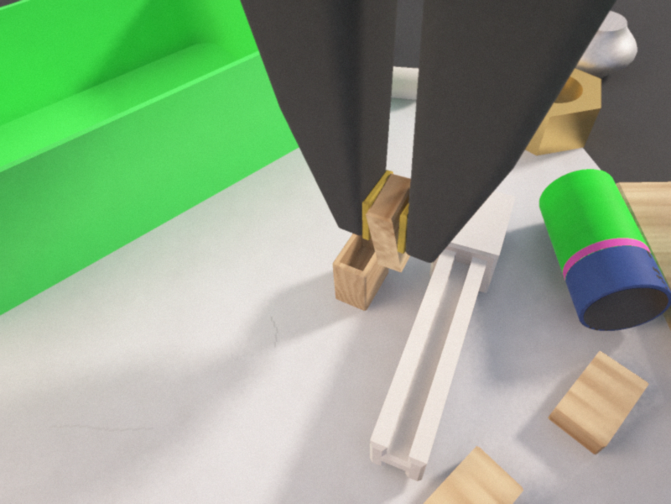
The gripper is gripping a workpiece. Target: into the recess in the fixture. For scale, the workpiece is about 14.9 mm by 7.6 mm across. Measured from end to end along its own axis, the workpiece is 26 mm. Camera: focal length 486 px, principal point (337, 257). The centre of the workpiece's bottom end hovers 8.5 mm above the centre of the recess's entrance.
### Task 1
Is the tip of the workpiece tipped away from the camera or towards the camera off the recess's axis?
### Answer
Away
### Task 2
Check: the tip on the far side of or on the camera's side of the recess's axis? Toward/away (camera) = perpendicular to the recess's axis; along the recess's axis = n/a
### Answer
Camera's side
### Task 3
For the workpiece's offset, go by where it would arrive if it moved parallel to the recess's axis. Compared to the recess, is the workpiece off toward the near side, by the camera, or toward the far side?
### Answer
Toward the near side, 6.8 mm.
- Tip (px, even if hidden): (400, 249)
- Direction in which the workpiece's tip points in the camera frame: [0.20, 0.53, 0.82]
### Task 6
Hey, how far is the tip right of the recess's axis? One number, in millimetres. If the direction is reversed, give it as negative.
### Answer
12.1
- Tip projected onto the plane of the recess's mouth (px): (399, 266)
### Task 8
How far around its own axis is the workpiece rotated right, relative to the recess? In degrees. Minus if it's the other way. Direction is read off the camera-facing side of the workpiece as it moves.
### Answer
-1
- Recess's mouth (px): (362, 249)
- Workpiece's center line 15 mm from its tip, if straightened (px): (403, 215)
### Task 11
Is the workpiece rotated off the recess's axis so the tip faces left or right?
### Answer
Right
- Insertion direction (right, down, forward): [0.05, 0.63, 0.78]
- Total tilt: 11°
